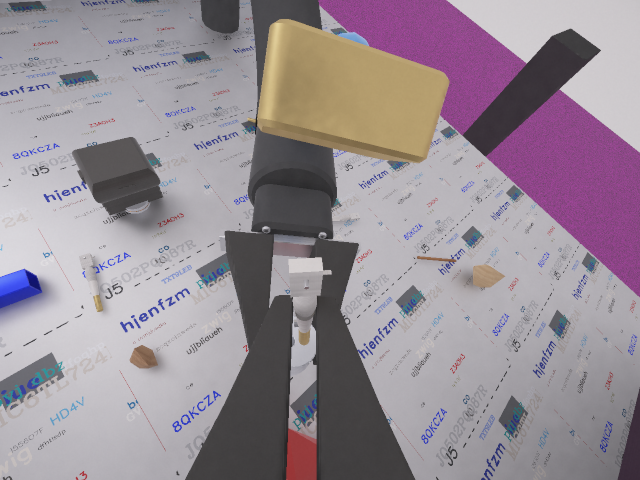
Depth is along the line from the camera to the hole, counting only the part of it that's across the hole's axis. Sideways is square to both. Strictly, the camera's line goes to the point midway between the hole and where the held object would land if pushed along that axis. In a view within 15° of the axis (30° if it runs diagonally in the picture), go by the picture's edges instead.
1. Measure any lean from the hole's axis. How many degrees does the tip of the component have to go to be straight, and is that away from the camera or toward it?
4°, toward the camera

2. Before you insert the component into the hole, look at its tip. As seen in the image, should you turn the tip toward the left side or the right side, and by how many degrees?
The left side, 9 degrees

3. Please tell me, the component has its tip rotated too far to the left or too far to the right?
Too far to the right.

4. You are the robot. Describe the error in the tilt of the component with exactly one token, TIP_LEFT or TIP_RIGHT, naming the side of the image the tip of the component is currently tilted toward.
TIP_RIGHT

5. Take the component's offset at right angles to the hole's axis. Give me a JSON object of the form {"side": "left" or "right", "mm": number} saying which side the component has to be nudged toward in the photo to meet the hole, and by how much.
{"side": "left", "mm": 6}

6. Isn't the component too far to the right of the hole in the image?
Yes

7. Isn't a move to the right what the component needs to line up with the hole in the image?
No
